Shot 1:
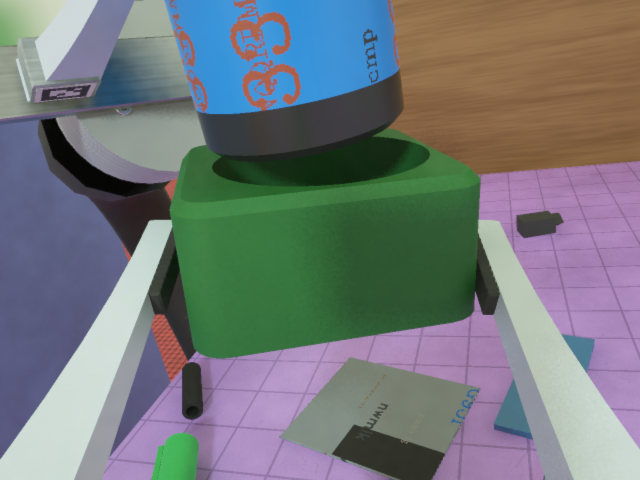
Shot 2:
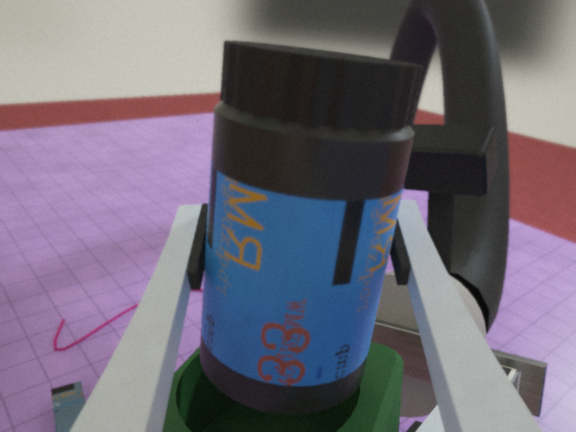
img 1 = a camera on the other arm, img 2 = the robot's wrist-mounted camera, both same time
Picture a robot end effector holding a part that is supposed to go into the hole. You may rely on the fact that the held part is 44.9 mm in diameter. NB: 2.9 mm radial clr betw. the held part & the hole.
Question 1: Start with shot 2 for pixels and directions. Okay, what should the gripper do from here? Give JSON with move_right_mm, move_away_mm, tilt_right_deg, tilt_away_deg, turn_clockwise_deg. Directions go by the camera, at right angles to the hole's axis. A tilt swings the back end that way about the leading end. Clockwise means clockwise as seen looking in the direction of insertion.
{"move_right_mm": -3.9, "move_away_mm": -0.5, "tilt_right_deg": -8, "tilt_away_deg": 1, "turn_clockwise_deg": 0}
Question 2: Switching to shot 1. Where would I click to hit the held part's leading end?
(306,130)
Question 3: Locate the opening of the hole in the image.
(320,156)
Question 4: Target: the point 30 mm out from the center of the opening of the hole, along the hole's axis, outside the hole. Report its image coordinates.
(311,19)
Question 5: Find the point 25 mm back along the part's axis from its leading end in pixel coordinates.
(282,12)
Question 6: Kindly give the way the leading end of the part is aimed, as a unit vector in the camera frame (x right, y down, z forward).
[0.18, 0.89, 0.43]
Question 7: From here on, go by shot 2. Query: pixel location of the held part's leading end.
(281,358)
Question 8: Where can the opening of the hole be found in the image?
(268,381)
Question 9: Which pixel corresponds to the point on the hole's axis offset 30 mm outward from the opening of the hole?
(263,286)
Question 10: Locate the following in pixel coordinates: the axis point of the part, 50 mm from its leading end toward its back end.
(305,187)
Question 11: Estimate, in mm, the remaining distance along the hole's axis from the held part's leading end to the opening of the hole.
6.8 mm
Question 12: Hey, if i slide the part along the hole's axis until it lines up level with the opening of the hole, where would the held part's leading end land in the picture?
(282,378)
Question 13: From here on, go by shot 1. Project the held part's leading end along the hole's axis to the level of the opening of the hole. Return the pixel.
(308,159)
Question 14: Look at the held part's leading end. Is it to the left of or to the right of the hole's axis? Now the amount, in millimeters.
left, 2.9 mm
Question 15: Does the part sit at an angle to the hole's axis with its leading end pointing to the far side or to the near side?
far side
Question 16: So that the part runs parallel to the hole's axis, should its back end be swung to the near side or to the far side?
far side
